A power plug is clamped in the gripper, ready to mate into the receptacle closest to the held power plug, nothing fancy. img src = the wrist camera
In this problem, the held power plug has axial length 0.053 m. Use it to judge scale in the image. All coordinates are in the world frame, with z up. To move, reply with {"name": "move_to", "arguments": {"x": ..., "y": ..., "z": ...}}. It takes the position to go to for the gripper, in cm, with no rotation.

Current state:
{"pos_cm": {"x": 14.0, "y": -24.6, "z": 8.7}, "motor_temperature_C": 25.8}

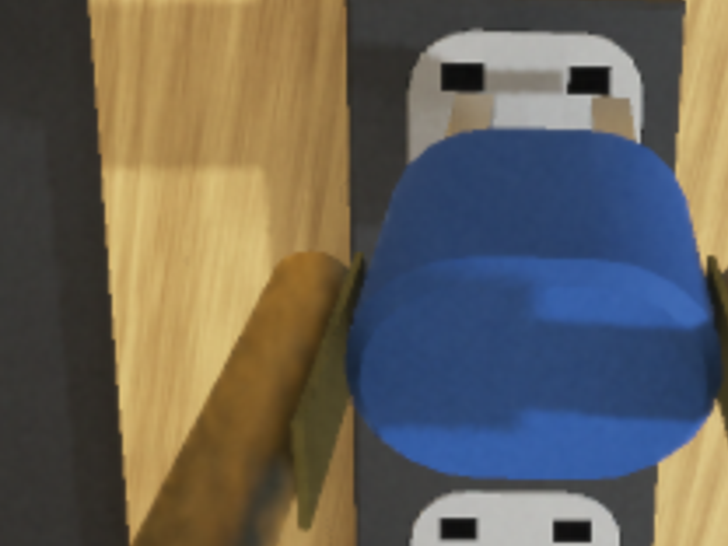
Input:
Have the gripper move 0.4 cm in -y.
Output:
{"name": "move_to", "arguments": {"x": 14.0, "y": -25.0, "z": 8.7}}
